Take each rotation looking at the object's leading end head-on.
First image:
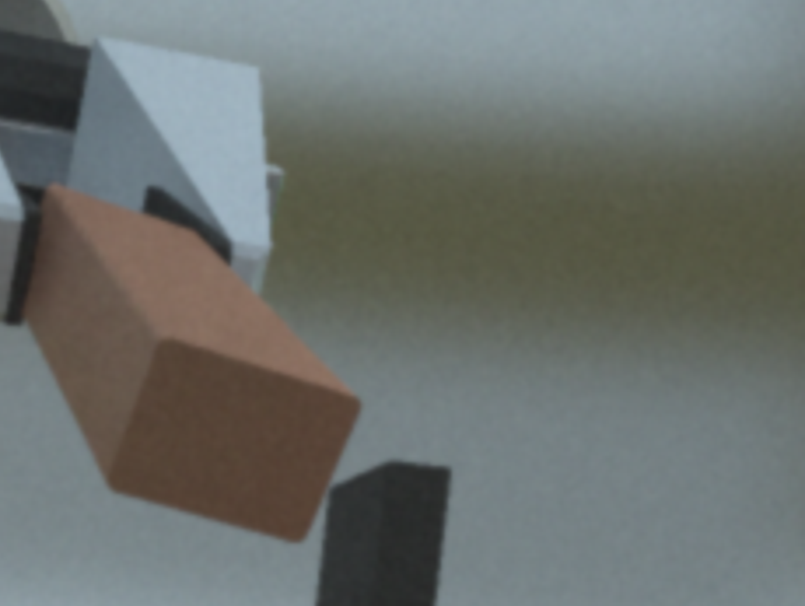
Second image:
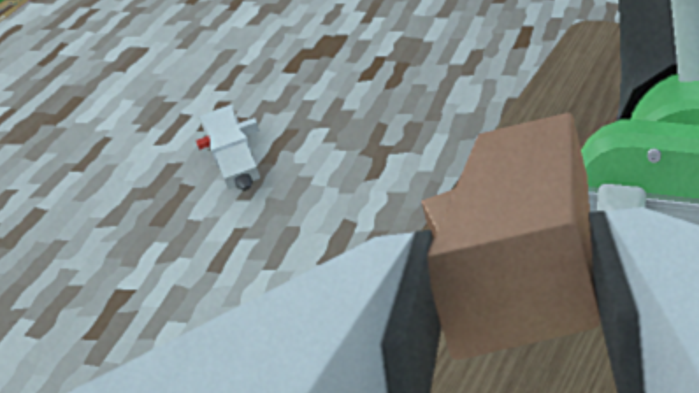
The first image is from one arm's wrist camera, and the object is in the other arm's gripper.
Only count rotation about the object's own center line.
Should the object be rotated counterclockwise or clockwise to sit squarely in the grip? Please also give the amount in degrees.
8 deg counterclockwise

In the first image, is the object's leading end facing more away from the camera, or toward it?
Toward
